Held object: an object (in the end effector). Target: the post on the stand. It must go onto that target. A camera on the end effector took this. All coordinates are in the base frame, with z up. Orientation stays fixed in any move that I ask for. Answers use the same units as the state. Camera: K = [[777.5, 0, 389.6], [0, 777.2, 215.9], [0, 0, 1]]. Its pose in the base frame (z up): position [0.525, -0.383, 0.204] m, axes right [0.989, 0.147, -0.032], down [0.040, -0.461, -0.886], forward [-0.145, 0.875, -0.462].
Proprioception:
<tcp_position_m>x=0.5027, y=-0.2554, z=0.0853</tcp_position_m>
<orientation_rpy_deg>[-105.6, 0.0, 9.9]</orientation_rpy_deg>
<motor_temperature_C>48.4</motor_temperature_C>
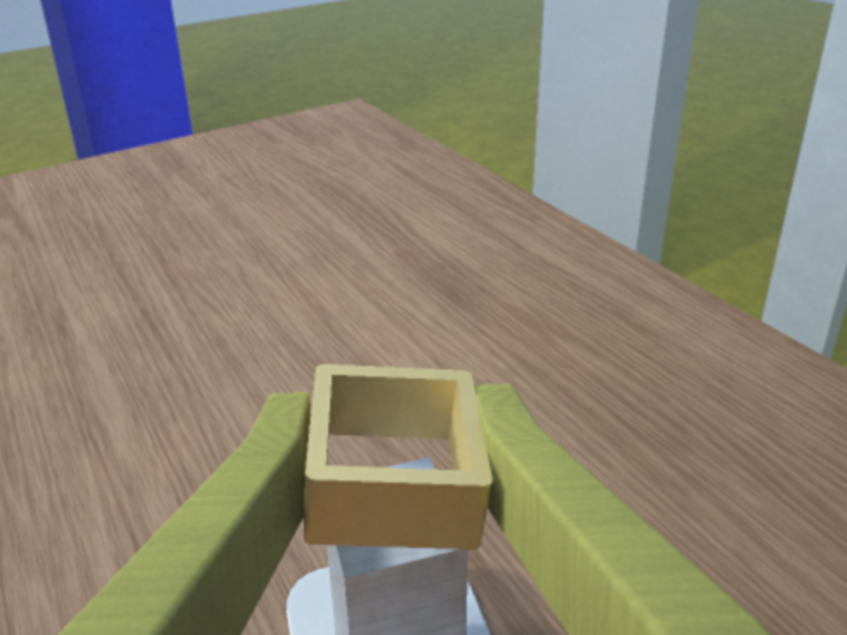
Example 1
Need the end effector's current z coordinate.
0.0853 m

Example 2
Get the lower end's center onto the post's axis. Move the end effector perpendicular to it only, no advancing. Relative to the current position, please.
x=-0.0002, y=-0.0004, z=0.0000

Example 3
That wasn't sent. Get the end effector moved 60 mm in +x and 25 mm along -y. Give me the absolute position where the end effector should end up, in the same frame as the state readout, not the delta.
x=0.5627, y=-0.2804, z=0.0853
